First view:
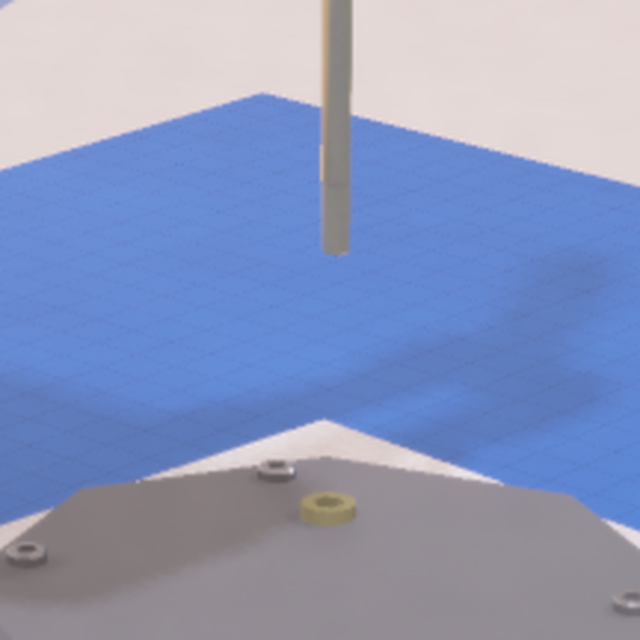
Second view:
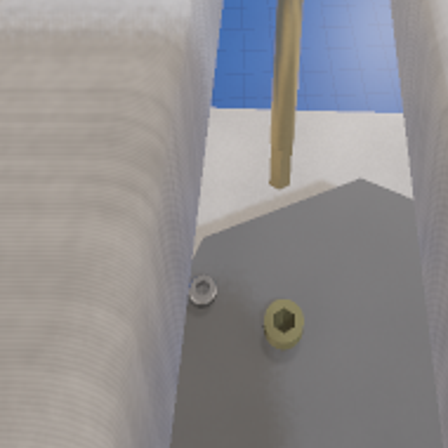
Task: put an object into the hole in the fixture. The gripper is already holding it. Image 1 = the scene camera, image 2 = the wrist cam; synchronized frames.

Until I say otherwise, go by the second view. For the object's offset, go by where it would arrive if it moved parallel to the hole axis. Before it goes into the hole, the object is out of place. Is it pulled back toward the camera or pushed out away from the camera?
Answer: Pushed out

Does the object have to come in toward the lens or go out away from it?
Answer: in

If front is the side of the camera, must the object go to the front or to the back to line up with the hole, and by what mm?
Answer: To the front, 3.1 mm.

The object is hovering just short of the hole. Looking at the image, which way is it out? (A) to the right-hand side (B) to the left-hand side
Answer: B

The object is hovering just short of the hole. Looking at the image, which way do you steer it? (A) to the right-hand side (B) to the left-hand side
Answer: A
